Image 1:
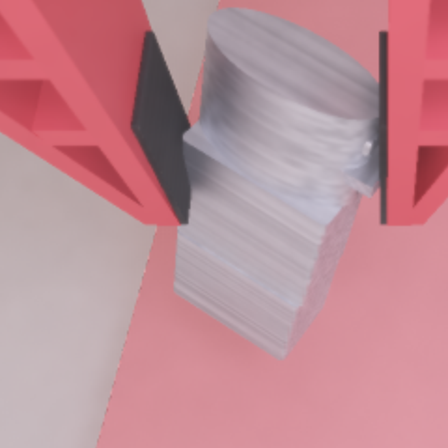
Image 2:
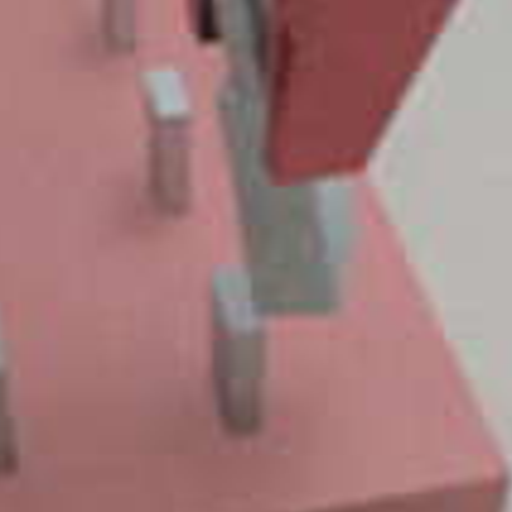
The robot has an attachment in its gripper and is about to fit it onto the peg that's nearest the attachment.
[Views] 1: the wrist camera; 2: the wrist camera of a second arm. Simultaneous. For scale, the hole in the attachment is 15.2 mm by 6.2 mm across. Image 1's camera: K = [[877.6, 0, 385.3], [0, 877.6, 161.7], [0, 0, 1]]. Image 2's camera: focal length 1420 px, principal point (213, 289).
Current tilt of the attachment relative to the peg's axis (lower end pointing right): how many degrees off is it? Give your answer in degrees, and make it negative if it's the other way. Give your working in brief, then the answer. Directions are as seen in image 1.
Lower end at (249, 298)
50 mm back along its center line: (288, 102)
If it were straight, that would be at (222, 141)
The difference has a component of 71.8 px right
At about 8.13 px/mm, that's 71.8 / 8.13 = 8.8 mm
Its back end leans asin(8.8 / 50) = 10° that way, so its lower end points left
=> -10
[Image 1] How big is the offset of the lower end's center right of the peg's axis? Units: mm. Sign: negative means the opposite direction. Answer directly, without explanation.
-2.7
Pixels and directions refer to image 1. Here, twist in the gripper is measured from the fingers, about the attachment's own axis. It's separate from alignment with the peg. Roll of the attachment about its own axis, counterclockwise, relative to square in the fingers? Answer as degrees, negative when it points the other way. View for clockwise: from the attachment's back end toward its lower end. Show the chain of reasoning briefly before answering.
Across its lower end, its midline runs from (195, 263) to (304, 333)
Square in the fingers, that would run from (182, 290) to (314, 305)
So it's rolled about 29° clockwise
=> -29
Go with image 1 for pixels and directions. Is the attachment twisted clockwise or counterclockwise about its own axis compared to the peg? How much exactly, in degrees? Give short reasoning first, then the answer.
Across its lower end, its midline runs from (195, 263) to (304, 333)
Matched to the peg, that would run from (183, 285) to (314, 310)
So it's rolled about 24° clockwise
=> 24° clockwise
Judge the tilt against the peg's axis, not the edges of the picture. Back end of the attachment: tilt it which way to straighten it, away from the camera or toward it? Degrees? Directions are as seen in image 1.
Toward the camera, 6°
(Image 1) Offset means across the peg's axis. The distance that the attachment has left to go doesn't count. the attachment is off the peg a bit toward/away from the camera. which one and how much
toward, 11.8 mm
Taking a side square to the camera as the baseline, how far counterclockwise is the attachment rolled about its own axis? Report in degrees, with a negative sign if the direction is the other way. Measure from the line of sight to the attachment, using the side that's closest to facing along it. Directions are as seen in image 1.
-25
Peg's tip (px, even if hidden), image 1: (256, 239)
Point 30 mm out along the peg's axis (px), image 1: (244, 151)
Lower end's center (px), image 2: (309, 272)
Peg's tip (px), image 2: (237, 298)
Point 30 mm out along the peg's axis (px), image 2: (240, 149)
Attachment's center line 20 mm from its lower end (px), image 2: (292, 169)
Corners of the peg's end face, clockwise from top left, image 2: (209, 269), (244, 264), (266, 327), (229, 333)
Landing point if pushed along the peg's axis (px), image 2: (309, 281)
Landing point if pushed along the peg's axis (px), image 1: (250, 302)
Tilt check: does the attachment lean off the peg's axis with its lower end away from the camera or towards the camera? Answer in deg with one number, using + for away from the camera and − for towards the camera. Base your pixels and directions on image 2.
-5
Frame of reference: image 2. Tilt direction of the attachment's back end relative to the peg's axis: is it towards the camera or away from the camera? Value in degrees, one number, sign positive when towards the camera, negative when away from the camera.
-5
